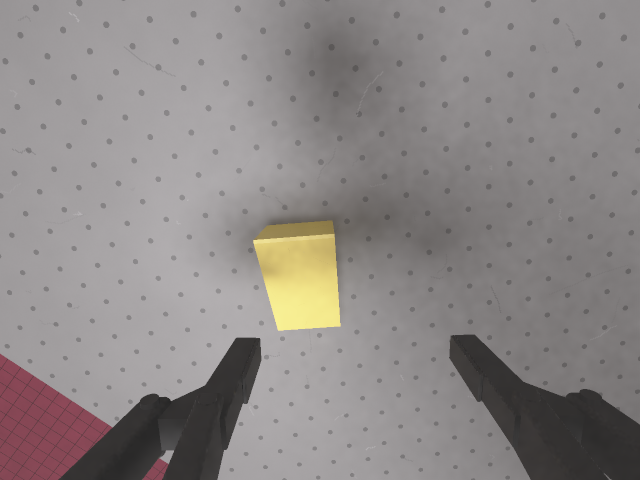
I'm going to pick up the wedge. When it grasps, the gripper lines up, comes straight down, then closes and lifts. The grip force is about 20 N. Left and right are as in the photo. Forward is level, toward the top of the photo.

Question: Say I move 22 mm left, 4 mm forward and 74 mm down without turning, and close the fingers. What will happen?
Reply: It's held firmly, and lifts cleanly.

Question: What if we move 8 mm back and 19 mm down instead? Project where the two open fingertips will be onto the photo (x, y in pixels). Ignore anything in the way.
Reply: [269, 343] and [433, 340]

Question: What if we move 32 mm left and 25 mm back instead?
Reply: [179, 408] and [360, 406]

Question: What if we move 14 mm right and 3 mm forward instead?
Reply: [299, 342] and [489, 339]

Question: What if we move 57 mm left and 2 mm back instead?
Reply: [108, 352] and [294, 349]

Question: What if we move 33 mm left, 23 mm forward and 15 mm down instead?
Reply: [181, 276] and [355, 274]

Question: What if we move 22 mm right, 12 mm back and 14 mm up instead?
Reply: [321, 402] and [528, 400]

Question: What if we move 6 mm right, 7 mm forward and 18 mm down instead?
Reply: [282, 310] and [450, 308]

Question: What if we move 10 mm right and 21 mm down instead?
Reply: [293, 324] and [457, 322]
